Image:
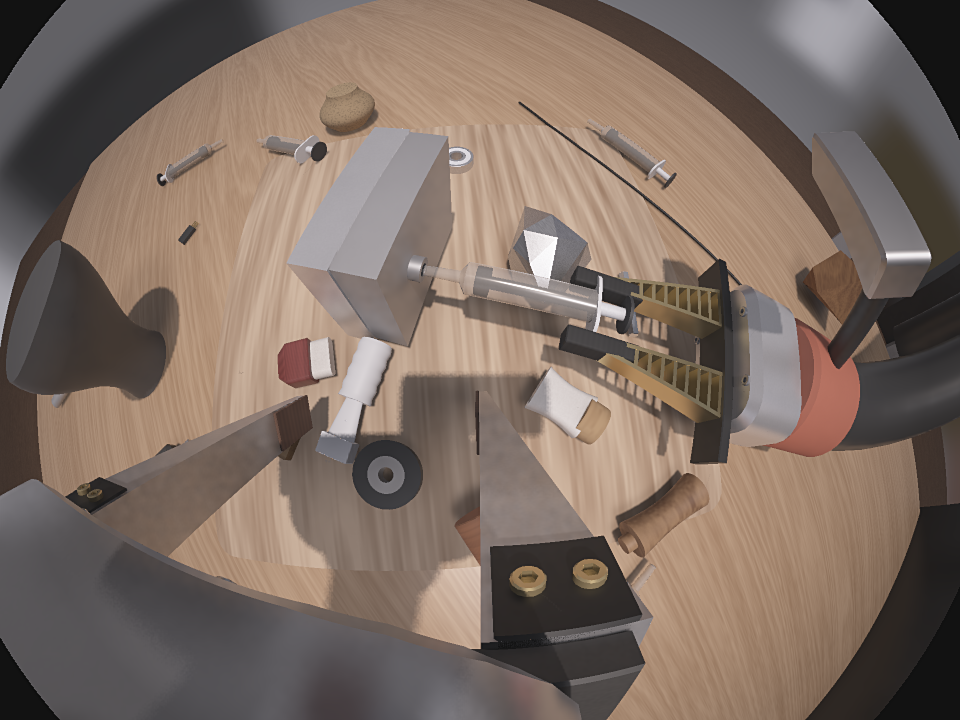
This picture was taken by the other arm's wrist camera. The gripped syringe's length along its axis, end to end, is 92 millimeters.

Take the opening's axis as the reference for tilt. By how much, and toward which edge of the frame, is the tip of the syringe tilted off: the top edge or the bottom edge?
3° toward the bottom edge
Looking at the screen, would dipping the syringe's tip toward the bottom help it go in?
No
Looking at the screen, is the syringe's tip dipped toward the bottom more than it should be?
Yes
